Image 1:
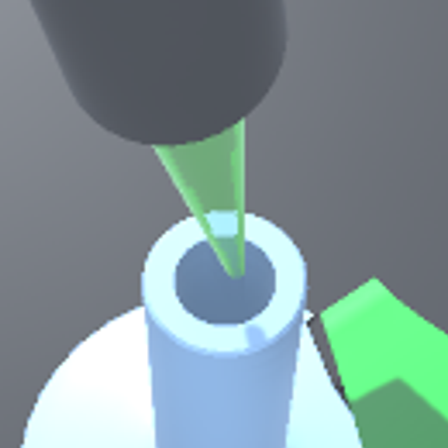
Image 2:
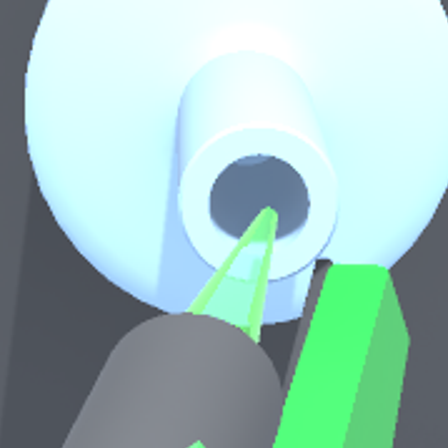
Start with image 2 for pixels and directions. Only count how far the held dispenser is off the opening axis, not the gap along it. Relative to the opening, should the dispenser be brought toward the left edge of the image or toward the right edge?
It should be brought toward the left edge.
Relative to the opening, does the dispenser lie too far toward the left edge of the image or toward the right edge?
It lies too far toward the right edge.
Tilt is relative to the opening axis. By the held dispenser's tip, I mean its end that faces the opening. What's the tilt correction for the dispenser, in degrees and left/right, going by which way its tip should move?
10° left
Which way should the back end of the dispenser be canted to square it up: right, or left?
It should be canted right.
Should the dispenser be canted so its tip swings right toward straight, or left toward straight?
Left
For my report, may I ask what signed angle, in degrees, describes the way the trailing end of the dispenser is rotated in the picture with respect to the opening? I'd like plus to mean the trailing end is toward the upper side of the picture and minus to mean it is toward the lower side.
-6°
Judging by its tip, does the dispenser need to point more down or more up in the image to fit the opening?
down
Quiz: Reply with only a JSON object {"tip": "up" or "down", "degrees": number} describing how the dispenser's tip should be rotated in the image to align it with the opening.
{"tip": "down", "degrees": 6}
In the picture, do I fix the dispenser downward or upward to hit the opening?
Fix it upward in the picture.
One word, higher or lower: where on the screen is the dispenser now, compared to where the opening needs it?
lower
